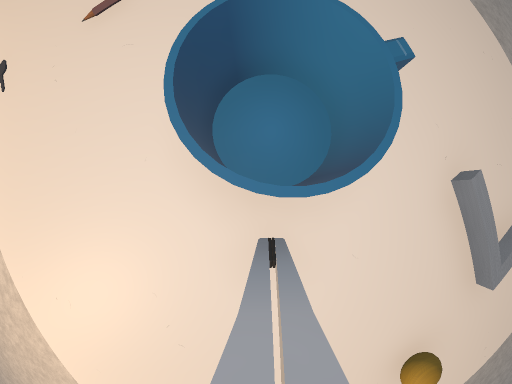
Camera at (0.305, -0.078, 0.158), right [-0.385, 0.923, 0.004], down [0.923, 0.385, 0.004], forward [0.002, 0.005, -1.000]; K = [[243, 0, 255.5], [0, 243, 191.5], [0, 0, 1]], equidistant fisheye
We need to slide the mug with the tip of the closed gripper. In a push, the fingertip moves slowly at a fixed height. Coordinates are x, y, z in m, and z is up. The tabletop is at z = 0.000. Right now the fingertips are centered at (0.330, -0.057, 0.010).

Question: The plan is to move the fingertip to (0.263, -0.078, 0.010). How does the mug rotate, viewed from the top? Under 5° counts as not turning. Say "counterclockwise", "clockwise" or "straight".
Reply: straight
